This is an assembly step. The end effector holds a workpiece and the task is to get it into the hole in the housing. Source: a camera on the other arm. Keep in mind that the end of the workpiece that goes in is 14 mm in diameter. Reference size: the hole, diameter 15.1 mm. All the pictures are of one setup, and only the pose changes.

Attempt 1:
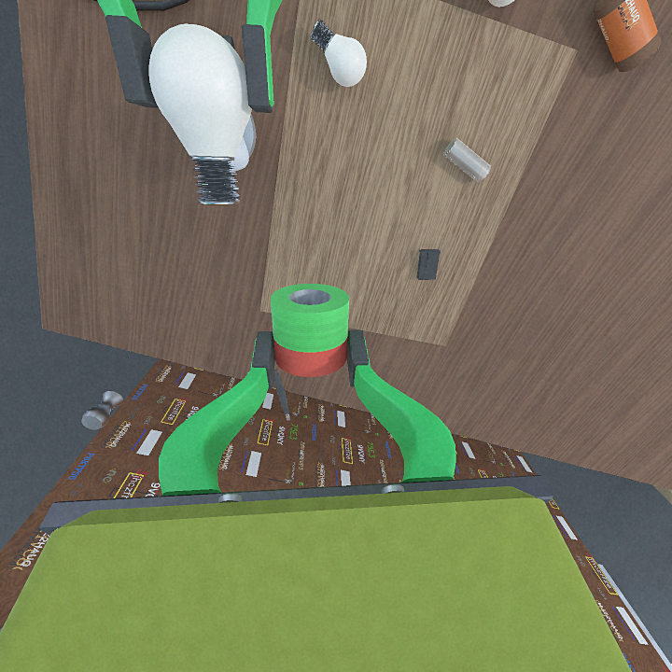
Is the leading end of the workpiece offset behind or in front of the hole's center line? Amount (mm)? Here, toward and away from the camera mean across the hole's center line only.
16.1 mm behind
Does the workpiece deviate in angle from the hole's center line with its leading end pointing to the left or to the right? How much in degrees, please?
0.0 degrees
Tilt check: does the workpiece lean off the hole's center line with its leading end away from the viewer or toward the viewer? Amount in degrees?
0.0 degrees
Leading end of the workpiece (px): (219, 203)
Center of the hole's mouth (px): (310, 296)
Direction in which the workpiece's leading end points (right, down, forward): [-0.03, 0.87, 0.50]
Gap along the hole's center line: 29.5 mm

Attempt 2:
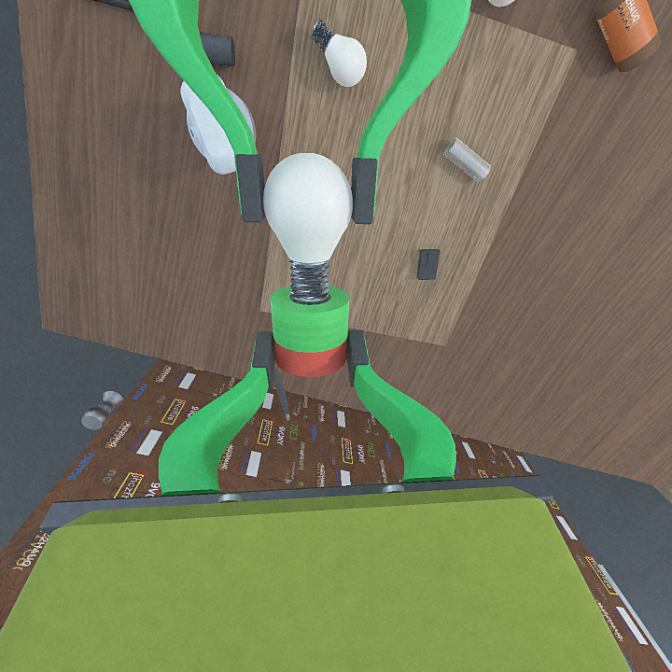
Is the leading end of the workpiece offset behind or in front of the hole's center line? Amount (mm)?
0.0 mm
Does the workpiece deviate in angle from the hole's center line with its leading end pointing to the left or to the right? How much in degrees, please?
0.0 degrees
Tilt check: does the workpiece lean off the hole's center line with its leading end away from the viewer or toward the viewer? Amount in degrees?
0.0 degrees
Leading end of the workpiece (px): (310, 295)
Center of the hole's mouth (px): (310, 296)
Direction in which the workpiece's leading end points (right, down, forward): [-0.03, 0.87, 0.50]
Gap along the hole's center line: 0.4 mm

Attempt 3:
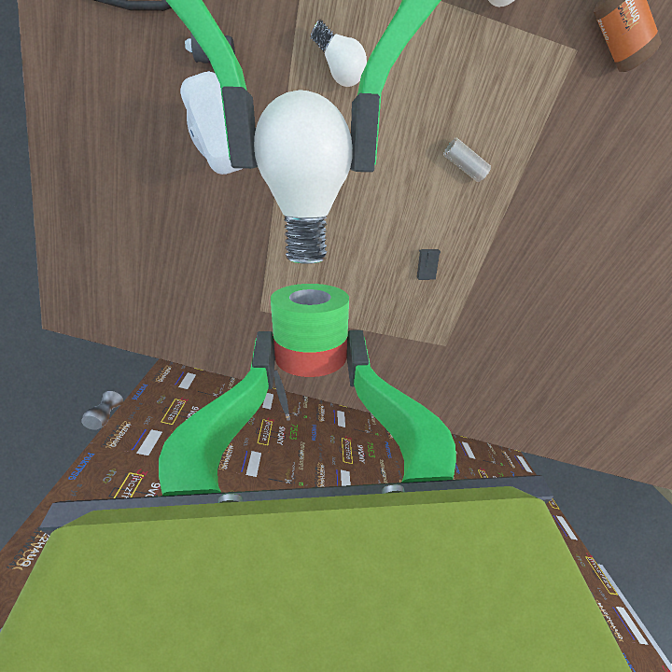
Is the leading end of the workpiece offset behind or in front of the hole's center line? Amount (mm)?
2.0 mm in front
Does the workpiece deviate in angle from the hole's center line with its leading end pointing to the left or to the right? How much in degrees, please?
0.0 degrees
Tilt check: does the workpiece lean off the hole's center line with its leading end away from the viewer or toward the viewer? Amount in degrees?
0.0 degrees
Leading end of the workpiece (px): (306, 258)
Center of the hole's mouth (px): (310, 296)
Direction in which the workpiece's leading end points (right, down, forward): [-0.03, 0.87, 0.50]
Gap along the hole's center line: 14.6 mm

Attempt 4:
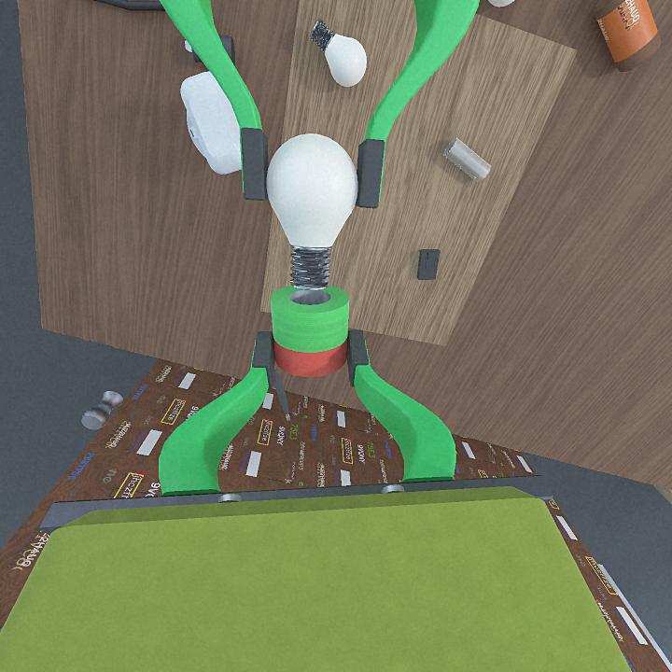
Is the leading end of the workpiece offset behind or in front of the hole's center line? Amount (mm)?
2.5 mm in front
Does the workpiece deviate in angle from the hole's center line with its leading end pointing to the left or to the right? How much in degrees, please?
2.6 degrees left
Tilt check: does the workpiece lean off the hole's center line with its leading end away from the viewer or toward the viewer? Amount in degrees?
4.7 degrees toward
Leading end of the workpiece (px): (309, 285)
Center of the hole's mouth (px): (310, 296)
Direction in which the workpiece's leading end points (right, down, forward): [-0.07, 0.90, 0.42]
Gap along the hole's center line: 5.3 mm

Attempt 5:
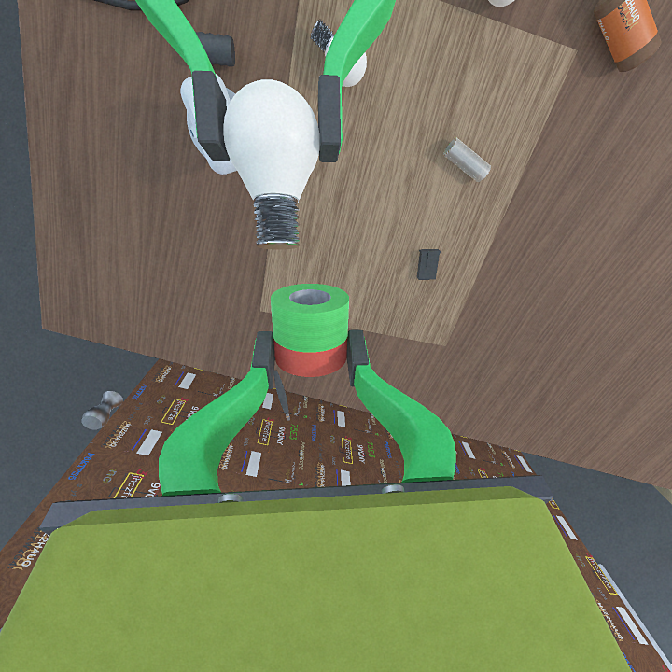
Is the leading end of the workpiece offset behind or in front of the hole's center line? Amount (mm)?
6.4 mm in front
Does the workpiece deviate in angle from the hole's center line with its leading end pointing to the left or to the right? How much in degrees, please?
0.1 degrees right
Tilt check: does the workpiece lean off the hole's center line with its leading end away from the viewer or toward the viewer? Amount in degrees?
21.1 degrees toward
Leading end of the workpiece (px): (278, 246)
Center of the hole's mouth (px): (310, 296)
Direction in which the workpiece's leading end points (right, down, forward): [0.02, 0.99, 0.16]
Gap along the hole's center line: 19.4 mm

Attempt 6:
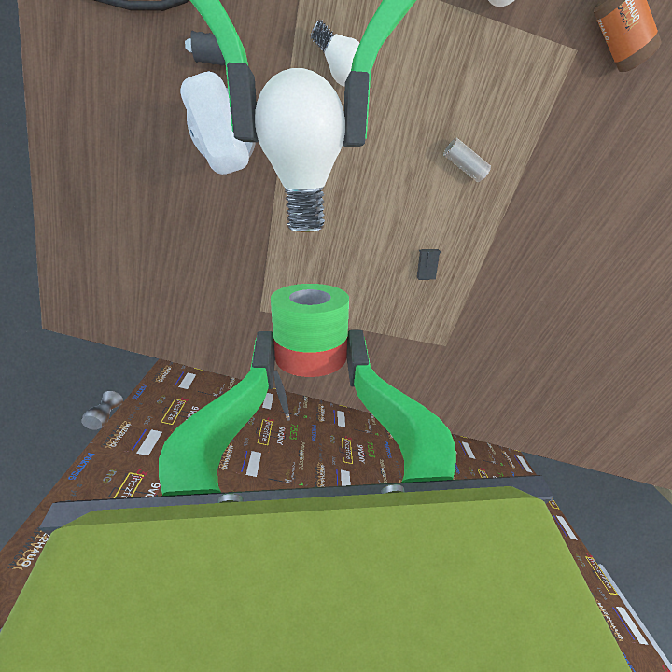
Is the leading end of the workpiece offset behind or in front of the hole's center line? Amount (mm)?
14.0 mm behind
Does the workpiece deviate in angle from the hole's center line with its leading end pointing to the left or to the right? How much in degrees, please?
1.9 degrees right
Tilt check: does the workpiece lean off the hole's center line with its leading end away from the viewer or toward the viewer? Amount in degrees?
4.6 degrees away
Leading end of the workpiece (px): (306, 227)
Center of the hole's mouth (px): (310, 296)
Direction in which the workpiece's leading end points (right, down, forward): [0.00, 0.82, 0.57]
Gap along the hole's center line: 21.6 mm

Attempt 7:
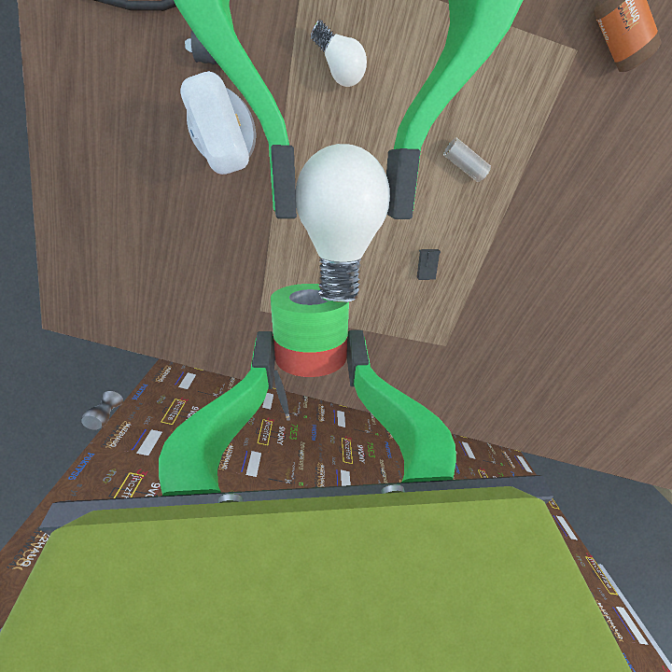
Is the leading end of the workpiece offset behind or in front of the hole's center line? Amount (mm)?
5.5 mm in front
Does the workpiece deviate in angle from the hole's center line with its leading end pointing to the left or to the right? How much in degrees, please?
0.6 degrees left
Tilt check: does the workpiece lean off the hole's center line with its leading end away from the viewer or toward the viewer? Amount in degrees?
1.0 degrees away
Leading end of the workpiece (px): (338, 295)
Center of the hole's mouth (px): (310, 296)
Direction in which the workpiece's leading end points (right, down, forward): [-0.04, 0.86, 0.51]
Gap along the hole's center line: 2.8 mm

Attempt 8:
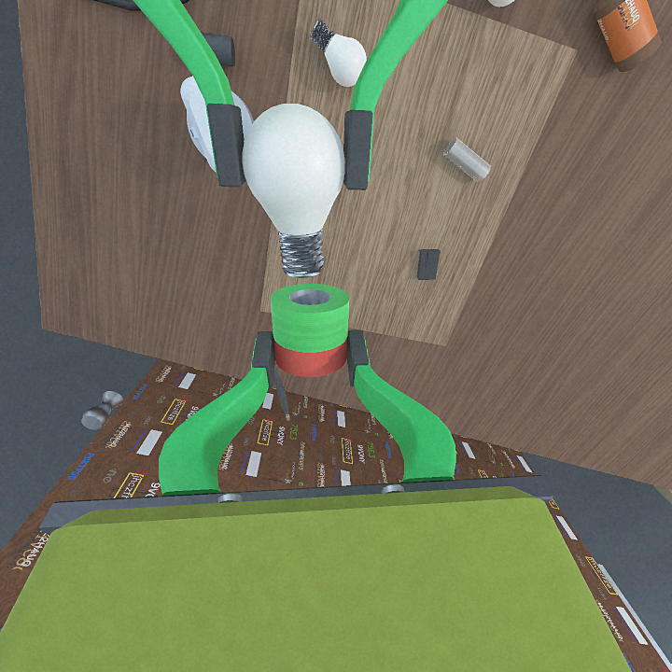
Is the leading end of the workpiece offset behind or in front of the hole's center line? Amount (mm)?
4.0 mm in front
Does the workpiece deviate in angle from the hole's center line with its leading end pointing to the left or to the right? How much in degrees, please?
2.9 degrees right
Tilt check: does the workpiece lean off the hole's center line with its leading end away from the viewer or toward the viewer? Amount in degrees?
7.4 degrees away
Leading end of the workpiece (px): (303, 269)
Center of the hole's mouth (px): (310, 296)
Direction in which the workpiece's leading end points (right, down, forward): [0.01, 0.79, 0.61]
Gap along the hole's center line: 11.4 mm
